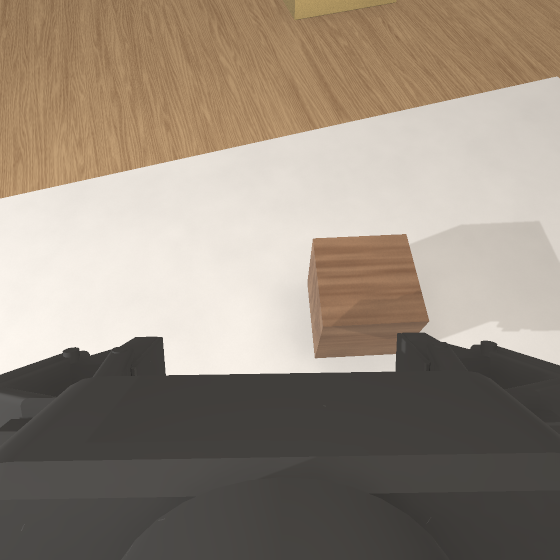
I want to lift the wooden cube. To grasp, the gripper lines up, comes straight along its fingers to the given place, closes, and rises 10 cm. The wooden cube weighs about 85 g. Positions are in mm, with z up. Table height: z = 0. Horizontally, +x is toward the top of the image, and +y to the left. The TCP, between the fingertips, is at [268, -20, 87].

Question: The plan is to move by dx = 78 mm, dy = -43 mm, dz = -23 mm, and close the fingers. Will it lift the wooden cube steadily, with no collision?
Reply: No
